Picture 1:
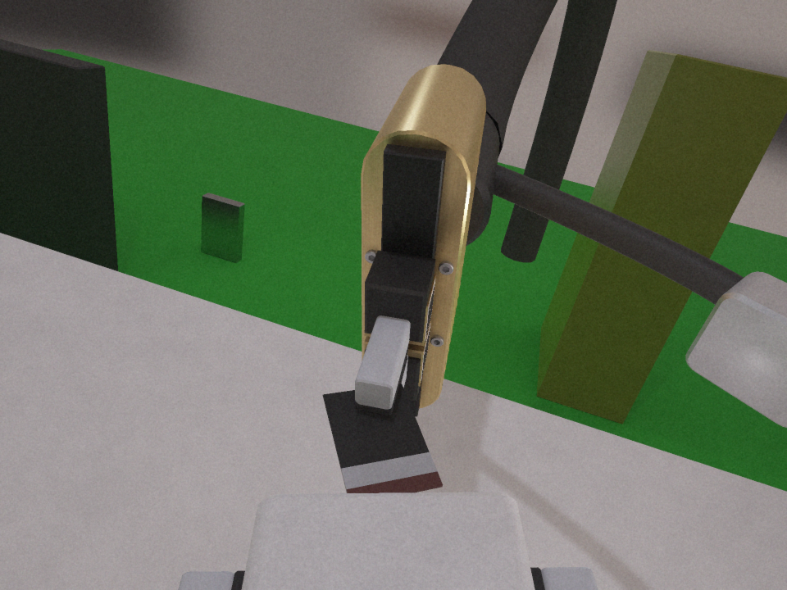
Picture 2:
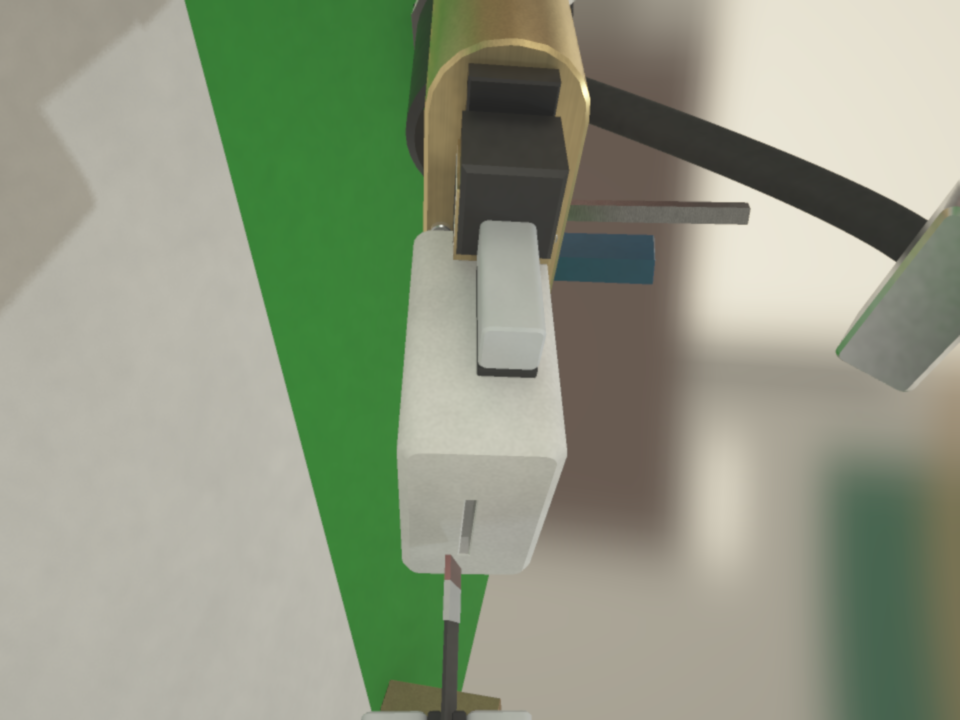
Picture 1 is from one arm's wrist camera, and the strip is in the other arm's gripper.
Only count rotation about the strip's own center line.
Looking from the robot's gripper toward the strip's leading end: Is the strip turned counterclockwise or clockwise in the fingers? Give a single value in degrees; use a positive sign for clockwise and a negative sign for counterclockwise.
-5.2

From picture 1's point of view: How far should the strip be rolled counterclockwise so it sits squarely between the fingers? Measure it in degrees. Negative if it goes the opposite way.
5.2

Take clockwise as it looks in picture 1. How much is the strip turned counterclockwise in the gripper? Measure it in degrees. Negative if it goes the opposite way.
-5.2

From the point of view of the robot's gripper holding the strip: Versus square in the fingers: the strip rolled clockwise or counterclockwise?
counterclockwise
